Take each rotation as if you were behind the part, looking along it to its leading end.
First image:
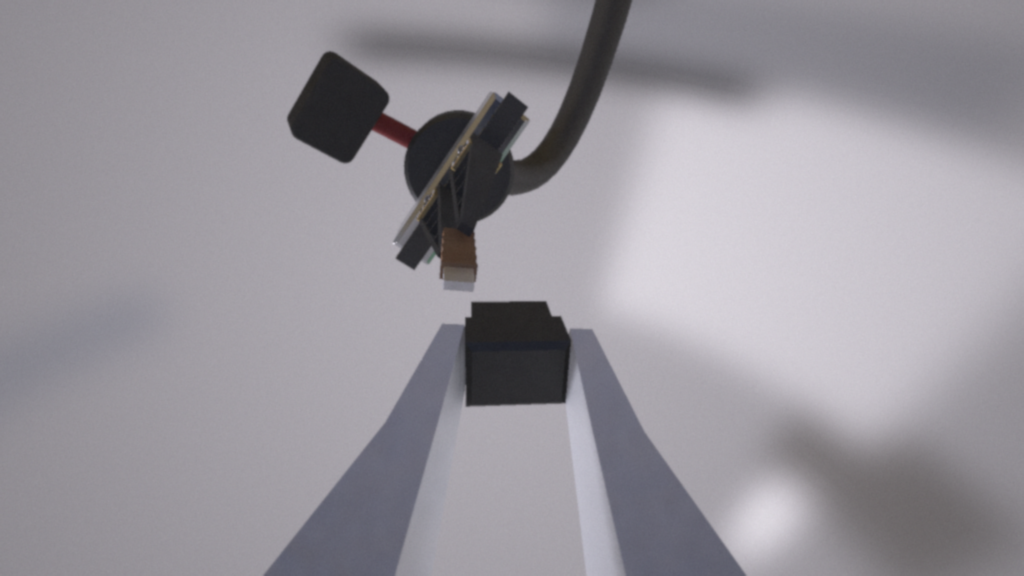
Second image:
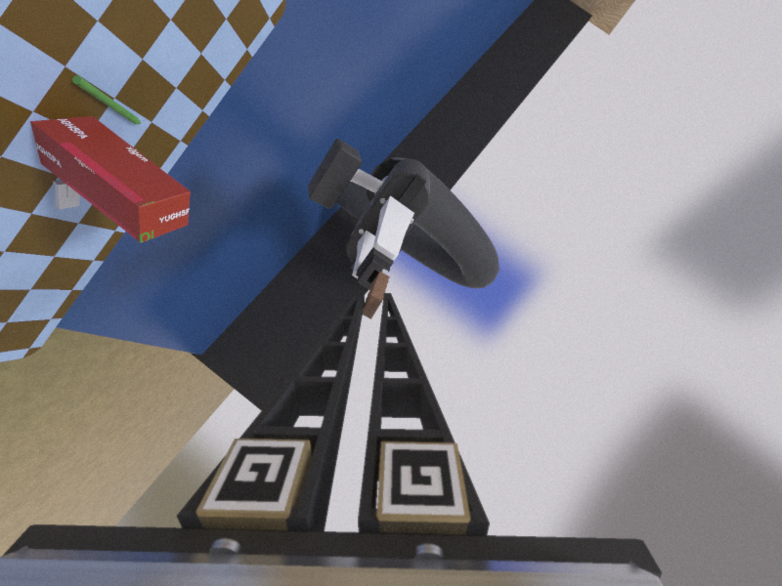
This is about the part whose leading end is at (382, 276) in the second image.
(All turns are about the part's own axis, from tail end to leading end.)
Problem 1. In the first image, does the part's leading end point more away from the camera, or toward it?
Toward
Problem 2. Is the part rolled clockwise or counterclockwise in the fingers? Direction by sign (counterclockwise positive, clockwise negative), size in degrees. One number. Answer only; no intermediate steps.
-29
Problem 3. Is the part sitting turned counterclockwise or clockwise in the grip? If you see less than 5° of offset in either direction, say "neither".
Clockwise
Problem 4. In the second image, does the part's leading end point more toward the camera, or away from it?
Away
